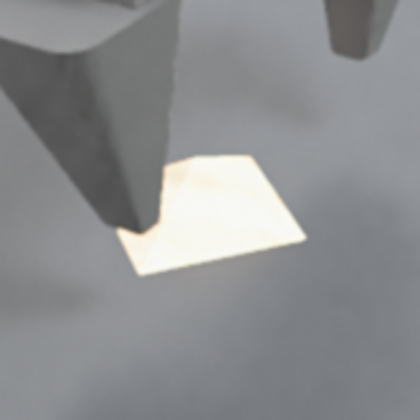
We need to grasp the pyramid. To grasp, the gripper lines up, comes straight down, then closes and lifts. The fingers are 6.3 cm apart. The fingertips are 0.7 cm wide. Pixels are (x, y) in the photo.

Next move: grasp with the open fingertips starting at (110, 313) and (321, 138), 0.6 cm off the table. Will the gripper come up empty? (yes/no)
yes
